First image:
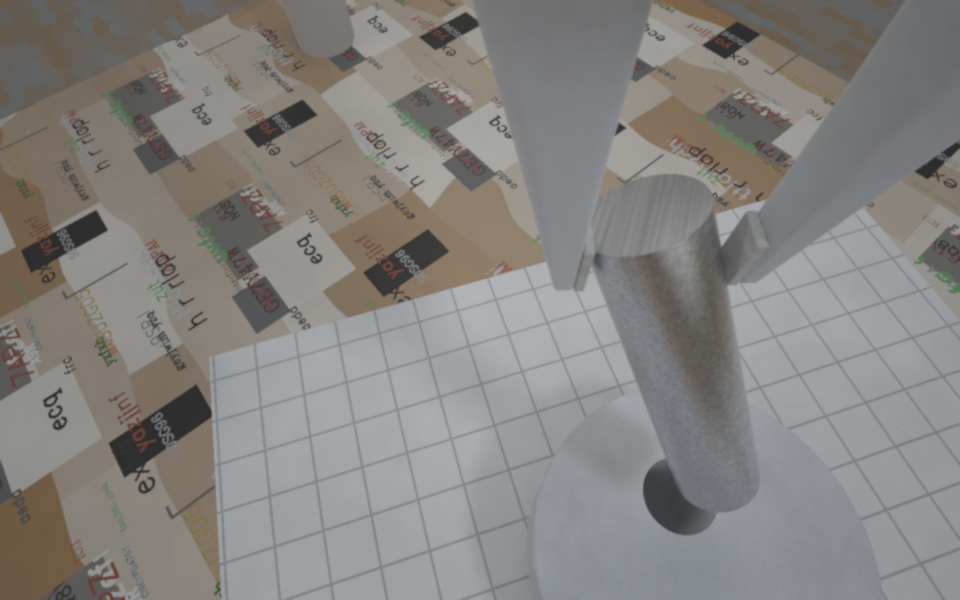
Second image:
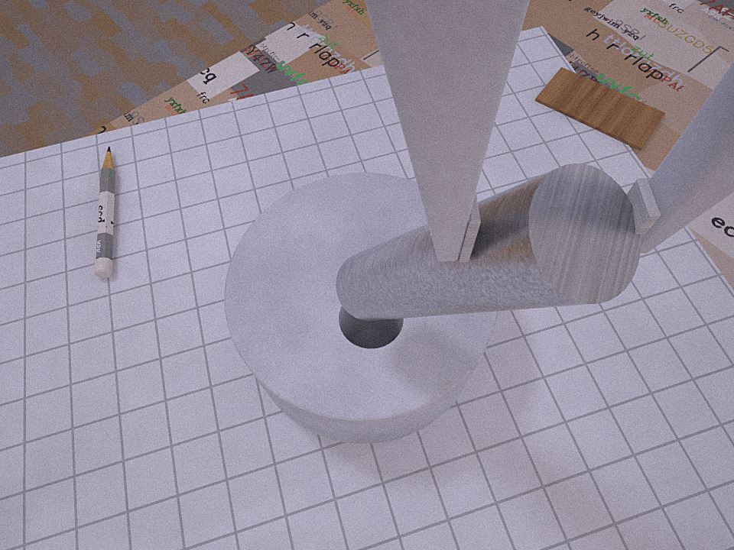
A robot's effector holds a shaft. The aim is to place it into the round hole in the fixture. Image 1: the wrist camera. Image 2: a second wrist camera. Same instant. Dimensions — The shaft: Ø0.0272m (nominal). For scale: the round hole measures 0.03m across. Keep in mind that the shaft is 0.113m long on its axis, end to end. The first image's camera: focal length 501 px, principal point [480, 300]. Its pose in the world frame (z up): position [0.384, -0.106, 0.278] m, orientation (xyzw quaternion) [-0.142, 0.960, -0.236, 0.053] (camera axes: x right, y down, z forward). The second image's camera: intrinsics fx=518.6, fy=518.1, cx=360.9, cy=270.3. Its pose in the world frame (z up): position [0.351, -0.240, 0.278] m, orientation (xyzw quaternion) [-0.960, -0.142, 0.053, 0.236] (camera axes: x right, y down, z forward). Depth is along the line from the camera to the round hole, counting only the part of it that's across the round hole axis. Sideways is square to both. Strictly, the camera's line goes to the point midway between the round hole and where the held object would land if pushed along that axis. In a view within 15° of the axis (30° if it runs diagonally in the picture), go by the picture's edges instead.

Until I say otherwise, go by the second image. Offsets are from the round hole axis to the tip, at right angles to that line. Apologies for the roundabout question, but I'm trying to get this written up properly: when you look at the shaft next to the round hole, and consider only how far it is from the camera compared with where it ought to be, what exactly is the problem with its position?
It's too close to the camera

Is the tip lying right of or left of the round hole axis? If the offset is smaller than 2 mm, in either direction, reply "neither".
neither

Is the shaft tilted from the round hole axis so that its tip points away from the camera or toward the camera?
Away

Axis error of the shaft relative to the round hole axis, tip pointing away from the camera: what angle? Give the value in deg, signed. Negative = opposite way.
22

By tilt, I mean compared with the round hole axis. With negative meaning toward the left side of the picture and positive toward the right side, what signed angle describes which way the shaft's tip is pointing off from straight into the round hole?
-22°

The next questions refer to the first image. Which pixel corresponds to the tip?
[715, 473]

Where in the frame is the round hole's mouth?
[680, 495]

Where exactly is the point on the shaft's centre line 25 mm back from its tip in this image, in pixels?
[704, 434]

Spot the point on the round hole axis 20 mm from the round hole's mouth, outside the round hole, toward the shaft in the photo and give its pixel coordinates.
[697, 488]

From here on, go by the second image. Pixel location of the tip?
[368, 286]

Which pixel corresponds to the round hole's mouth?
[371, 317]

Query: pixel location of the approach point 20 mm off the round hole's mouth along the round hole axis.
[370, 299]

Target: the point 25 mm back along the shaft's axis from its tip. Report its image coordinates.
[395, 279]

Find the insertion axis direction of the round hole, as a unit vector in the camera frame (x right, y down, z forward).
[0.03, 0.47, 0.88]

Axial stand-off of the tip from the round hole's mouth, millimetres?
38.3 mm

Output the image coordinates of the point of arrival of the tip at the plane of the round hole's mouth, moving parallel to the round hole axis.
[370, 323]

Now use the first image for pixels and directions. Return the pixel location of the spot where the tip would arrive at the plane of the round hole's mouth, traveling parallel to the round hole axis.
[679, 488]

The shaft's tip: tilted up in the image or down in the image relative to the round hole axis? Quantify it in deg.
26° down

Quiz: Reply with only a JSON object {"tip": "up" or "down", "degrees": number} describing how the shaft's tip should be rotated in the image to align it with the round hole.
{"tip": "up", "degrees": 26}
